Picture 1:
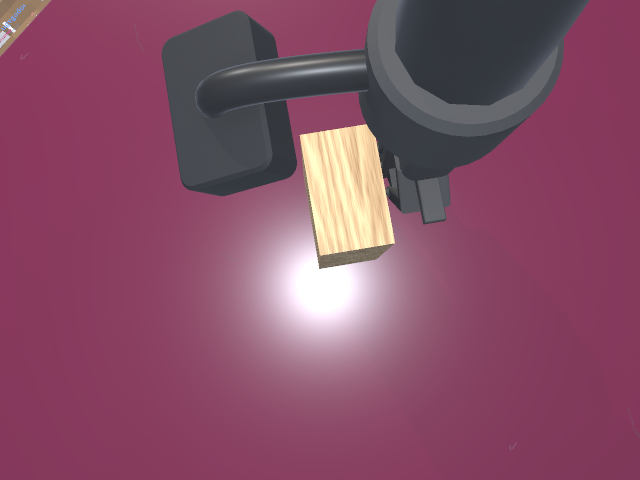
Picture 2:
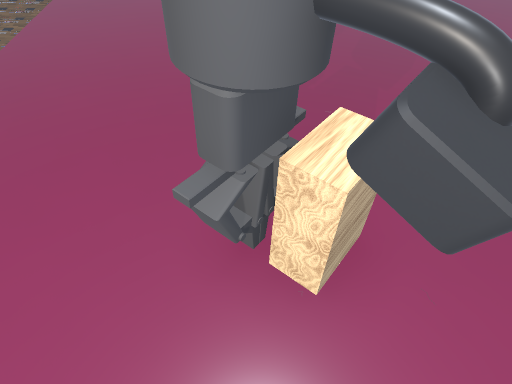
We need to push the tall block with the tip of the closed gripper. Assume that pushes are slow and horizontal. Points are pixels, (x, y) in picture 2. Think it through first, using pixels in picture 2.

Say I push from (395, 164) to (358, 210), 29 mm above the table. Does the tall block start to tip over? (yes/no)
Center of mass: (327, 204)
The push is 29 mm up, and the edge of the base is 30 mm past the center of mass.
Tipping takes table friction over about 1.0, and most tables have less.
Answer: no
